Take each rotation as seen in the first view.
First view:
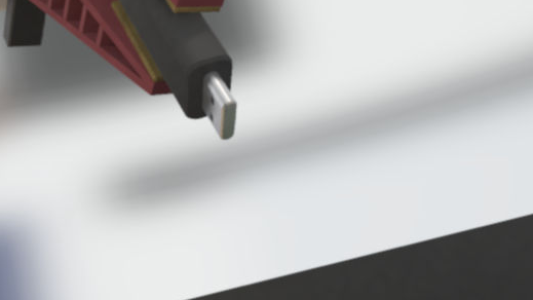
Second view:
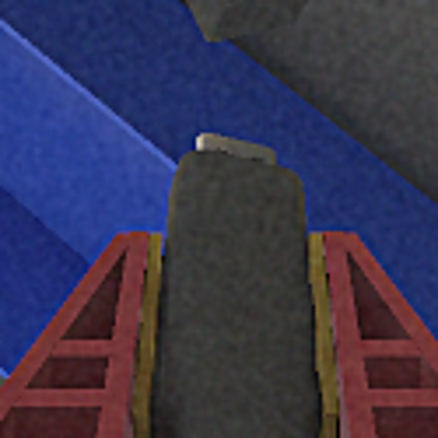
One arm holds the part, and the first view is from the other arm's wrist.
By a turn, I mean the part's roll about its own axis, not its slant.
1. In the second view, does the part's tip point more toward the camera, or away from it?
Away
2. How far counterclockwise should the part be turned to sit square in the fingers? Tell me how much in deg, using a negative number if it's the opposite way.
-15
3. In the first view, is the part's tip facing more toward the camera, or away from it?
Toward
